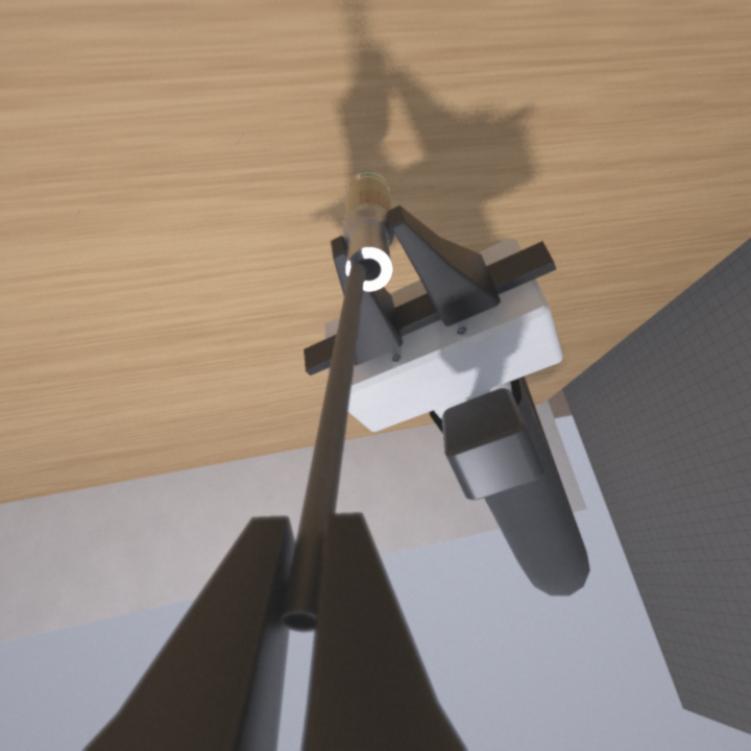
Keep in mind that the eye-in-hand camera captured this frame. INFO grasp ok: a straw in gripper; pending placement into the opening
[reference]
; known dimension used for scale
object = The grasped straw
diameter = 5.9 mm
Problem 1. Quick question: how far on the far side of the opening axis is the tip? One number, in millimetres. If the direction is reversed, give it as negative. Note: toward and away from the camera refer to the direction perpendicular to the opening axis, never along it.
-0.2

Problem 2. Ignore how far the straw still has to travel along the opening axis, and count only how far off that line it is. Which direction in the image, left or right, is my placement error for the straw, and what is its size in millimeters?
Left, 4.0 mm

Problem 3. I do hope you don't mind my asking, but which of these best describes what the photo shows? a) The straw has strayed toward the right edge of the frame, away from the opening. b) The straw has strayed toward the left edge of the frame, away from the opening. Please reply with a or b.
b

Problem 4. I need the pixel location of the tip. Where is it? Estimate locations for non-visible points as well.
[357, 271]

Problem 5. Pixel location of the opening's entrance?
[369, 269]

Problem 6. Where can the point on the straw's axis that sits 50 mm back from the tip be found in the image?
[344, 350]

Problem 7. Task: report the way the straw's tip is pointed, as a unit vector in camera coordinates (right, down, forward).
[0.04, -0.59, 0.81]

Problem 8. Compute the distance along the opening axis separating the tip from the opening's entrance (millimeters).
2.0 mm

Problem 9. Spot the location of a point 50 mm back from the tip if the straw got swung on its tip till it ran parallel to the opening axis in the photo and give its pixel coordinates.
[354, 350]

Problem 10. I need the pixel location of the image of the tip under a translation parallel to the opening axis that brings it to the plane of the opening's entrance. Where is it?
[357, 269]

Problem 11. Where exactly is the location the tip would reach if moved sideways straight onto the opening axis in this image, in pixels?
[369, 272]
